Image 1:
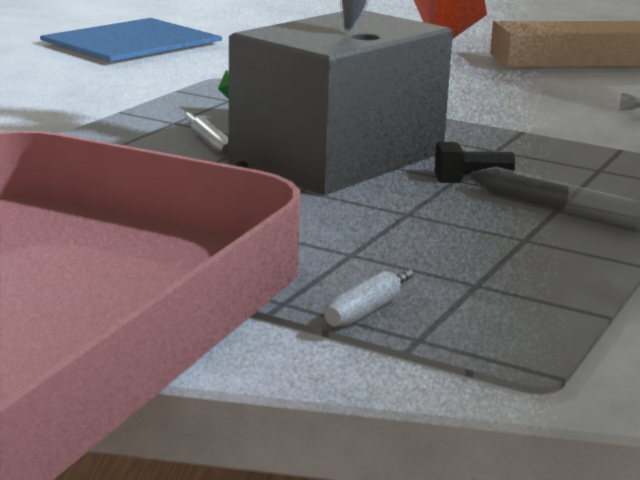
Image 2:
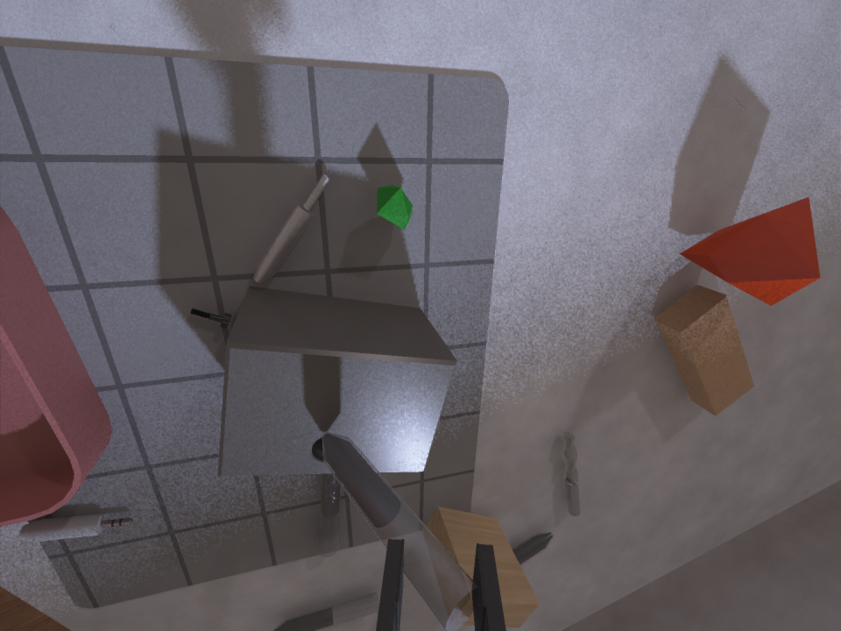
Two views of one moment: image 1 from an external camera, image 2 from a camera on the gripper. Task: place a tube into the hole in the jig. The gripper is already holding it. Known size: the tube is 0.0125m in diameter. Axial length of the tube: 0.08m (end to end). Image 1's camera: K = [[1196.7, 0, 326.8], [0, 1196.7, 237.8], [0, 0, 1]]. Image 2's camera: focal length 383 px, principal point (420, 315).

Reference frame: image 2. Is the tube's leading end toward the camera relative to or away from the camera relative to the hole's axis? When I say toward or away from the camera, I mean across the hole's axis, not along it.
Toward

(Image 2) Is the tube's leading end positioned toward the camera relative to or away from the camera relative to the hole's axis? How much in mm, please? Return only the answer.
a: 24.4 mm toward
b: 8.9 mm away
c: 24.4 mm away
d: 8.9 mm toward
d

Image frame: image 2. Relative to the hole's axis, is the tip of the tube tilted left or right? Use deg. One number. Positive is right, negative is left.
-23

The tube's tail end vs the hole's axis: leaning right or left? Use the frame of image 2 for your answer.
Right
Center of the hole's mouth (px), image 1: (365, 36)
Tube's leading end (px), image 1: (347, 30)
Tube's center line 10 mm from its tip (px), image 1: (352, 8)
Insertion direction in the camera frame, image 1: [-0.04, 0.93, 0.38]
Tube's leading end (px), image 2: (325, 435)
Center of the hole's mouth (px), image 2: (328, 449)
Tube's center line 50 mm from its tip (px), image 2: (396, 525)
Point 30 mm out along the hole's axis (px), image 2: (332, 509)
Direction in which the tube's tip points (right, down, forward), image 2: [-0.62, -0.33, 0.72]
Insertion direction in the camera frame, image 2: [-0.26, -0.39, 0.88]
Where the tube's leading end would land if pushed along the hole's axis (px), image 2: (325, 432)
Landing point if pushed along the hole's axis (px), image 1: (347, 34)

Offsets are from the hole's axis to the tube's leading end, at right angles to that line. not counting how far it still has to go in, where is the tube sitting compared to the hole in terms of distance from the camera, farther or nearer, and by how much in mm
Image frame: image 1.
farther, 3.7 mm

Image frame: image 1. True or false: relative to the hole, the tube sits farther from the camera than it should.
True
